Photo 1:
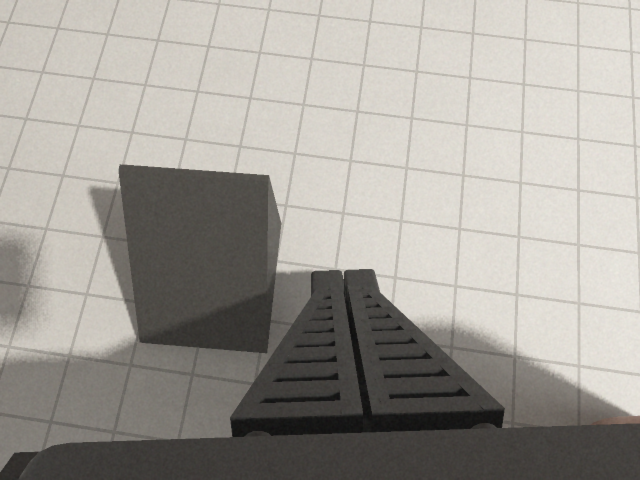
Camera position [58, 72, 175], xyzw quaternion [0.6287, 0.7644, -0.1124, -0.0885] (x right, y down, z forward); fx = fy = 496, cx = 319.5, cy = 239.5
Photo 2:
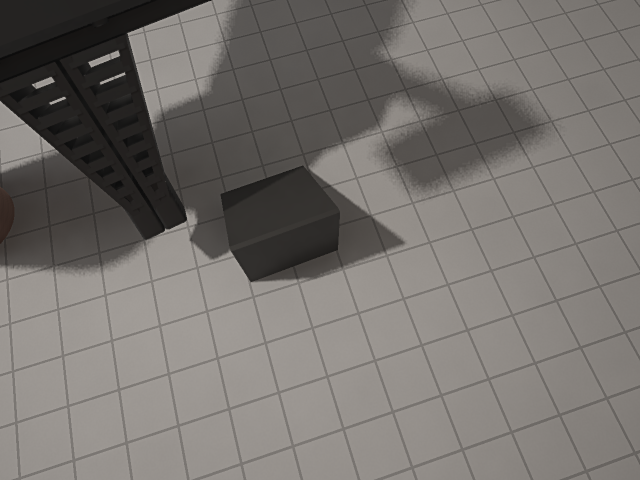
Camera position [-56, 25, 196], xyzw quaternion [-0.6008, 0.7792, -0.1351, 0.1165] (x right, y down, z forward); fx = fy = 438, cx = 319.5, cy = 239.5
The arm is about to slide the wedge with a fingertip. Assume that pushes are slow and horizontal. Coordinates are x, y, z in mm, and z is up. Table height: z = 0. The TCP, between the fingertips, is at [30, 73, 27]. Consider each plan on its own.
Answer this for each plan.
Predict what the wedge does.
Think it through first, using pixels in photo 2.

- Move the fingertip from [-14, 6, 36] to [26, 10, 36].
Center of mass: [279, 222]
Path: [347, 274] to [310, 187]
Looking along the push, its line passes 16 mm right of the center of mass.
Pushing on the right turns it counterclockwise.
Answer: It slides, and turns counterclockwise by about 45° (seen from above).

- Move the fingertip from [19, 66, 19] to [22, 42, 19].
Center of mass: [279, 222]
Path: [189, 249] to [244, 230]
The line of the push goes through the center of mass.
That leaves almost no lever to turn it.
Answer: It slides along with almost no turn.

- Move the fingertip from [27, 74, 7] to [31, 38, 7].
Center of mass: [279, 222]
Path: [178, 247] to [253, 221]
Looking along the push, its line passes 9 mm left of the center of mass.
Pushing on the left turns it clockwise.
Answer: It slides, and turns clockwise by about 15° (seen from above).
